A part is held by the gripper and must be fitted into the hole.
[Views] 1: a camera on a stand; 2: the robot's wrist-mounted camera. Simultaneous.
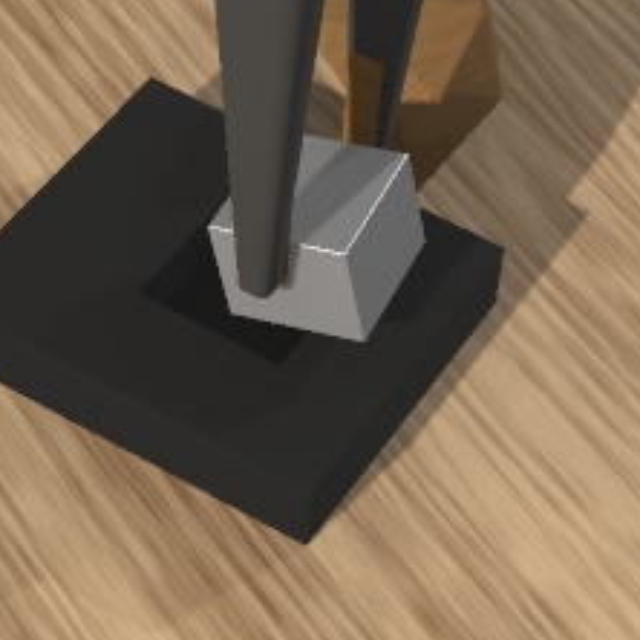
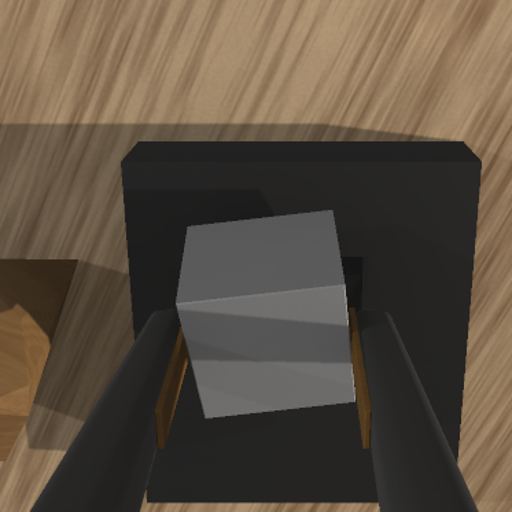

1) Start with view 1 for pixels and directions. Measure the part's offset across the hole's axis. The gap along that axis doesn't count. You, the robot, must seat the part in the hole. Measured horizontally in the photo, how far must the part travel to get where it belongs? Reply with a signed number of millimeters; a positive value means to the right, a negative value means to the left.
-15 mm

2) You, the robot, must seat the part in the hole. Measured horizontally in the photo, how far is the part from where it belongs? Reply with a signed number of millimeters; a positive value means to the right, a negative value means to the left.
+15 mm

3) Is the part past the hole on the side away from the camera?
No

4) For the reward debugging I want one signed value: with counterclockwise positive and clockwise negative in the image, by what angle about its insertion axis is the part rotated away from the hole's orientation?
6°

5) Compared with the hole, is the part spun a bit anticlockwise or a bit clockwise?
anticlockwise

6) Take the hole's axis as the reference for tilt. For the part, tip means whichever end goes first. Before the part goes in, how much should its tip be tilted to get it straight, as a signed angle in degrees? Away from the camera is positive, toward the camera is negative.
+4°

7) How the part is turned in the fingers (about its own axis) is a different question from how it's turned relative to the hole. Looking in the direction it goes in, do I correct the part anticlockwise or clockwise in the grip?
clockwise

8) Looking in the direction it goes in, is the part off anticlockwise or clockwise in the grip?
anticlockwise

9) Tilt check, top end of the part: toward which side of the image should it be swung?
Right

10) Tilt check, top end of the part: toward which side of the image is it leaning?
Left

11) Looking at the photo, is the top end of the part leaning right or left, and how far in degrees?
Left, 13°
